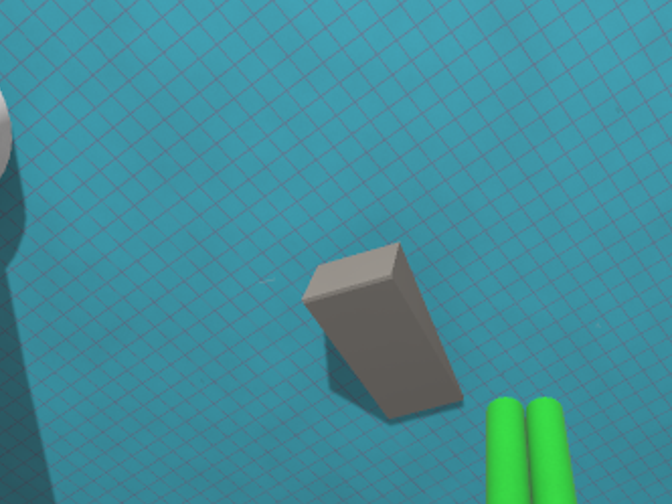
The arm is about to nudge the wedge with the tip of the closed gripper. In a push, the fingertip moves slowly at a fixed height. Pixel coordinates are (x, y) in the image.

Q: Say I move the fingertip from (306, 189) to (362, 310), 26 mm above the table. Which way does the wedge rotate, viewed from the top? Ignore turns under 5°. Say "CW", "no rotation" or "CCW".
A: no rotation
